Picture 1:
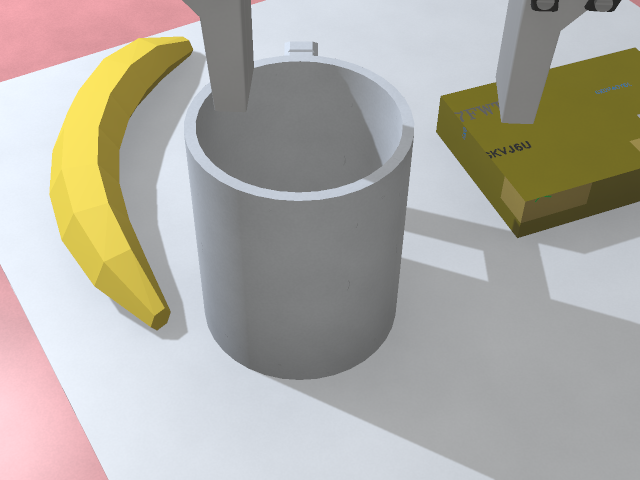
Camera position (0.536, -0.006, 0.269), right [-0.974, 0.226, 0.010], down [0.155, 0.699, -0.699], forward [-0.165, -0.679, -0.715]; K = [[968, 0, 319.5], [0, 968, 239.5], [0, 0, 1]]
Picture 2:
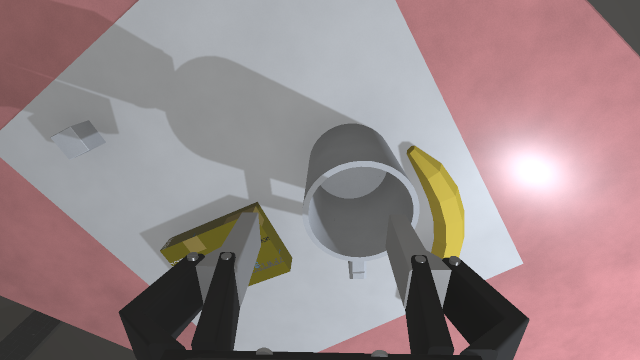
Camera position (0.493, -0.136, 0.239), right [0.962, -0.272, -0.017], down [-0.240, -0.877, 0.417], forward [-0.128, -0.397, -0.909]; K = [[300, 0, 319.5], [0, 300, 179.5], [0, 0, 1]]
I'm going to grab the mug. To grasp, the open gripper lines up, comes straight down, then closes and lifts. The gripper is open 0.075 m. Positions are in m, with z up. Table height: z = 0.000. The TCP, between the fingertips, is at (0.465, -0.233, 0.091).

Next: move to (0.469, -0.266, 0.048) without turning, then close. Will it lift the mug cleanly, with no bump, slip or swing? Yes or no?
Yes

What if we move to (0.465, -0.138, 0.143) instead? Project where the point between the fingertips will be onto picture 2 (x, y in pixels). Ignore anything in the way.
(239, 77)

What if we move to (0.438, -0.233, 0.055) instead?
(287, 211)

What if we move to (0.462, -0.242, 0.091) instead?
(322, 244)

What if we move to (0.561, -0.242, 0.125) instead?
(530, 245)

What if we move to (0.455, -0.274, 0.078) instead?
(324, 272)

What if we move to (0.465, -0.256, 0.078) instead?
(332, 247)

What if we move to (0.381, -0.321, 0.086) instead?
(247, 346)

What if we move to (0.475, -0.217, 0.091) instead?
(332, 204)
